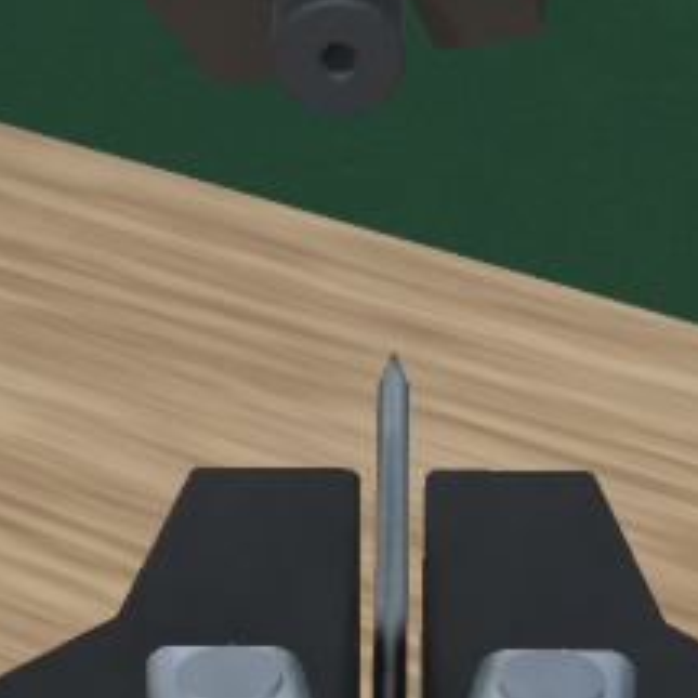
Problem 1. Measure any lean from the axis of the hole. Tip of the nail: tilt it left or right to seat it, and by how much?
Left by 2°
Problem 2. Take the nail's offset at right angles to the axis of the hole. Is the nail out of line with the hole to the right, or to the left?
right
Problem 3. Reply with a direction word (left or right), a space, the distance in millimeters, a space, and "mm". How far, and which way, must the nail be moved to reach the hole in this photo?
left 4 mm
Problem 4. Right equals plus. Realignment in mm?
-4 mm
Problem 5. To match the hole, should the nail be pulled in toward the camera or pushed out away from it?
Pulled in
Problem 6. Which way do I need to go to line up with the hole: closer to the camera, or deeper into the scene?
Closer to the camera.
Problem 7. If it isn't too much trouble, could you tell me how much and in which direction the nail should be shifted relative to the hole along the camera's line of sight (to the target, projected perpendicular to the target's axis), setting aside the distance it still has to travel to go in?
1 mm toward the camera
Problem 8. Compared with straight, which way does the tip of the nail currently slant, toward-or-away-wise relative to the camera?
Toward the camera
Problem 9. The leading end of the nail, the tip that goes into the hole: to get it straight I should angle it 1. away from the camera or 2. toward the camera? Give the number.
1
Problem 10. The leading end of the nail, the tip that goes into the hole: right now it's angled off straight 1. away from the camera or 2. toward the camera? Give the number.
2
